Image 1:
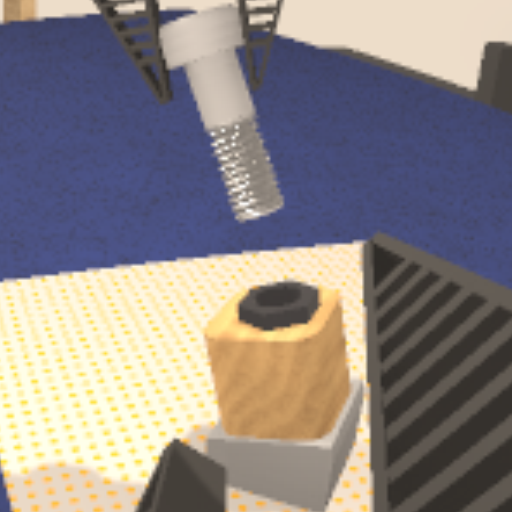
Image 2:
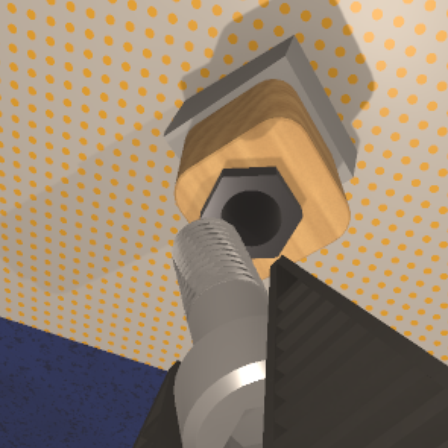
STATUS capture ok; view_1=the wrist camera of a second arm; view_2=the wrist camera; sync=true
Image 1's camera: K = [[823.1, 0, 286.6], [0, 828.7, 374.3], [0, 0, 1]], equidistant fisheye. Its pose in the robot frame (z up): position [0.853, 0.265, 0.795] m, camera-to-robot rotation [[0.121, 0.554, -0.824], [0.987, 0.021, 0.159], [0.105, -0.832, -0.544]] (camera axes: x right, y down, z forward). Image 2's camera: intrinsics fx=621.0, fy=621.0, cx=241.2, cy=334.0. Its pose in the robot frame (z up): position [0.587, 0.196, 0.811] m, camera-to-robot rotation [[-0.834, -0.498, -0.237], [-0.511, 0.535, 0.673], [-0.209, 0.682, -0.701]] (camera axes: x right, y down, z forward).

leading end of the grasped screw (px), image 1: x=260, y=212
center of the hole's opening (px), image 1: x=277, y=296
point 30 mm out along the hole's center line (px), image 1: x=267, y=228
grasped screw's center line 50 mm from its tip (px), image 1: x=218, y=85
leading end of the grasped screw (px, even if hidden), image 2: x=207, y=250
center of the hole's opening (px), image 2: x=251, y=219
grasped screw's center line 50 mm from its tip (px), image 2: x=242, y=351
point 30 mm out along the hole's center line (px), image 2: x=252, y=263
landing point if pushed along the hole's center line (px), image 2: x=212, y=187
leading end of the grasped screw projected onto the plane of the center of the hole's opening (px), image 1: x=275, y=313
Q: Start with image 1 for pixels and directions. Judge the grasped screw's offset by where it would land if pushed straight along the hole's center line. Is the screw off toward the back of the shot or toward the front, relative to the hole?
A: Toward the front
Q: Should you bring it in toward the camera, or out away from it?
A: Out away from it
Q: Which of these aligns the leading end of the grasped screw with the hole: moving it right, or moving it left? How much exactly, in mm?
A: right, 1.9 mm
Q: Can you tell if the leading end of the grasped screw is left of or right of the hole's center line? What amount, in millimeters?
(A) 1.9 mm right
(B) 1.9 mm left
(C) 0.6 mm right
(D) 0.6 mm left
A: B
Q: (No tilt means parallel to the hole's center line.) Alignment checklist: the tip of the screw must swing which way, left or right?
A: left
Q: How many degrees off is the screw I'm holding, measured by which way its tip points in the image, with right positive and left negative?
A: 9.4°
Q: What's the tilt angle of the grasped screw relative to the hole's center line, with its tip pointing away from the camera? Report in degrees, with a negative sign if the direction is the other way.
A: -7.2
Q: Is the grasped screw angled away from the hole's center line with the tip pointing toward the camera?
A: yes
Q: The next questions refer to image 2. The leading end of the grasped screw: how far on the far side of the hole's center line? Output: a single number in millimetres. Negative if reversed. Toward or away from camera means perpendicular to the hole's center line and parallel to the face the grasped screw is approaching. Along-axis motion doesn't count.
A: -10.7
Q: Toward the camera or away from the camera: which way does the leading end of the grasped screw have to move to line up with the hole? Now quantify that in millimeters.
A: away, 10.7 mm
